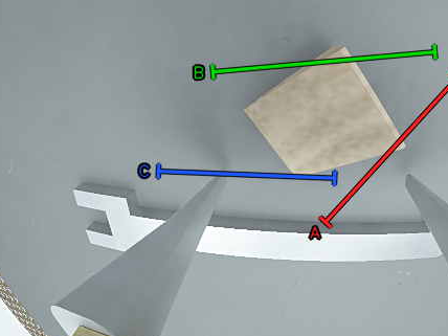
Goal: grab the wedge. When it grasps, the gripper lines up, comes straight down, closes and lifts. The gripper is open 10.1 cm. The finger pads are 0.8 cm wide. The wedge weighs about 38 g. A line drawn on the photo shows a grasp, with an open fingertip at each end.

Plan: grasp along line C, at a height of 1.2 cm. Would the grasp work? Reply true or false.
false
